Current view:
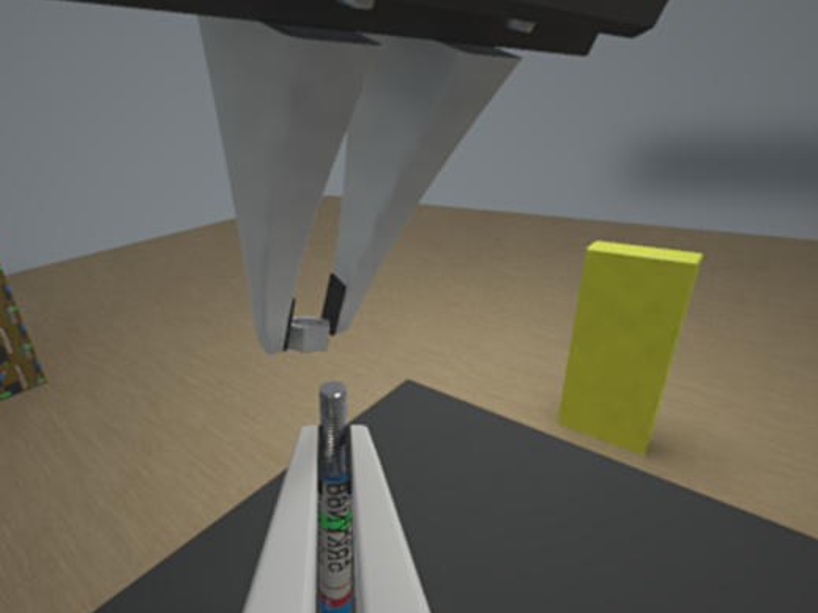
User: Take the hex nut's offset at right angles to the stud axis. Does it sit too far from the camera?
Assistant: Yes.
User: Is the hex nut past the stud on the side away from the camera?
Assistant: Yes
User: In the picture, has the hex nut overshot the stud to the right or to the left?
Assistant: It has overshot to the left.
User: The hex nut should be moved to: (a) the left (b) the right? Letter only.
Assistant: b
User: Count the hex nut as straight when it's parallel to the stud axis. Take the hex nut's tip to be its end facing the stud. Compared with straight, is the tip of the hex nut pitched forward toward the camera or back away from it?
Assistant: The tip is pitched forward toward the camera.
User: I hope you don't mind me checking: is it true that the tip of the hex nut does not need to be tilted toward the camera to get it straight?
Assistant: Yes
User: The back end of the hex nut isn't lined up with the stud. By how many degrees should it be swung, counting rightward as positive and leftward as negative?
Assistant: -4.4°
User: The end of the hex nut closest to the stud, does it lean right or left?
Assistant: It leans left.
